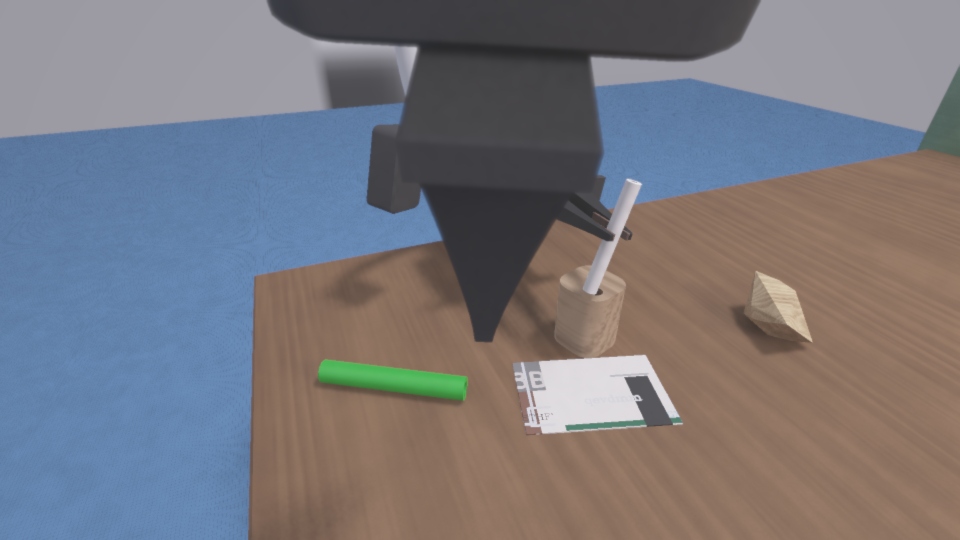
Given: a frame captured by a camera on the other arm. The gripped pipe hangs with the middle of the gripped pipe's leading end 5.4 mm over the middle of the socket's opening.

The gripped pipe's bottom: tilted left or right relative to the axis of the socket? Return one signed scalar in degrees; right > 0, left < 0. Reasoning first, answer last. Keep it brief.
Bottom at (589, 290)
50 mm back along its center line: (621, 211)
If it were straight, that would be at (600, 213)
The difference has a component of 20.8 px right
At about 1.92 px/mm, that's 20.8 / 1.92 = 10.8 mm
Its back end leans asin(10.8 / 50) = 12° that way, so its bottom points left
Answer: -12
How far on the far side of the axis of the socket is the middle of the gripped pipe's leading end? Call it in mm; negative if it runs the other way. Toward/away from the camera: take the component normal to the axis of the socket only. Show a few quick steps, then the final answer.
Bottom at (589, 290), socket at (595, 291)
Gap along the axis ≈ 5.4 mm
Pushed straight in, it lands at (588, 298)
Its miss has a component of 7.8 px towards the camera
Scale that way ≈ 0.93 px/mm
Offset = 7.8 / 0.93 = 8.4 mm
Answer: -8.4
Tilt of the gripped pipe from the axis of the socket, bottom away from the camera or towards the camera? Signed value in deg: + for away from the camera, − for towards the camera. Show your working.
If it were straight, the gripped pipe would be seen about 56° from end-on
It's seen about 68° from end-on
Its back end leans 68 - 56 = 12° away from the camera, so its bottom points towards the camera
Answer: -12
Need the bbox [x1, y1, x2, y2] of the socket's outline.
[588, 287, 603, 295]
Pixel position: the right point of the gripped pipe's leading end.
(596, 293)
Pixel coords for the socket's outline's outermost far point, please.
(596, 287)
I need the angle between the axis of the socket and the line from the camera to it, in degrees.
56 degrees
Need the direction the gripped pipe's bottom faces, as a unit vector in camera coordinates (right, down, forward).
[-0.26, 0.88, 0.40]
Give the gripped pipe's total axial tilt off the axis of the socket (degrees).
17 degrees
